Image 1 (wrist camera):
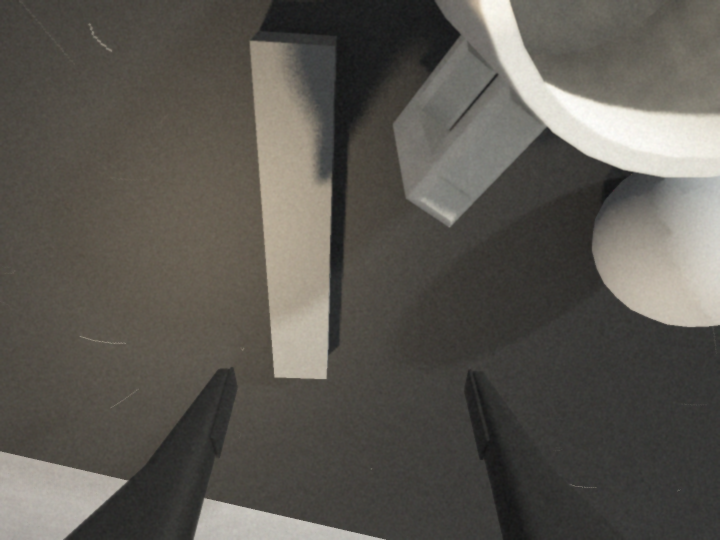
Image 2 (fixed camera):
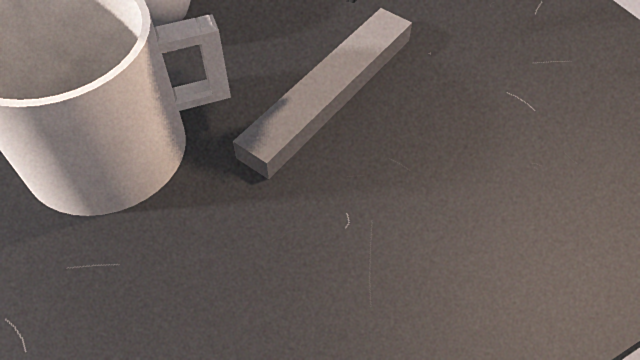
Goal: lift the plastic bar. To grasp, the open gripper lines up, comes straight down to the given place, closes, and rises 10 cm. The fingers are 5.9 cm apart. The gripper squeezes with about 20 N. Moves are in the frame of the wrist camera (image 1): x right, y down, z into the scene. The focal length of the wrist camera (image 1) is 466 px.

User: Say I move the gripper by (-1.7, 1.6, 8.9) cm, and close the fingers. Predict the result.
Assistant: It's held firmly, and lifts cleanly.

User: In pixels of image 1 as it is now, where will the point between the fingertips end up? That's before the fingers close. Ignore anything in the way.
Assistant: (315, 366)

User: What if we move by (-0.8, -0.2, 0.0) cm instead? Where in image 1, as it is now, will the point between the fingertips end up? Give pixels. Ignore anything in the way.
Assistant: (320, 372)

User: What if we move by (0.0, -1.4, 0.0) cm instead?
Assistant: (351, 324)

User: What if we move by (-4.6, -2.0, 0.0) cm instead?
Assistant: (172, 300)

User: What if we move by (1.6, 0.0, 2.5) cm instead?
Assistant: (404, 361)

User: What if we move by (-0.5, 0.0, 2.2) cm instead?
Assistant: (336, 361)

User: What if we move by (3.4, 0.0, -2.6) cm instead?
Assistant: (519, 408)

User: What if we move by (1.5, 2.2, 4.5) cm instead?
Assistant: (396, 411)

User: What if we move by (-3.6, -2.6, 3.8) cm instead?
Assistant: (247, 276)
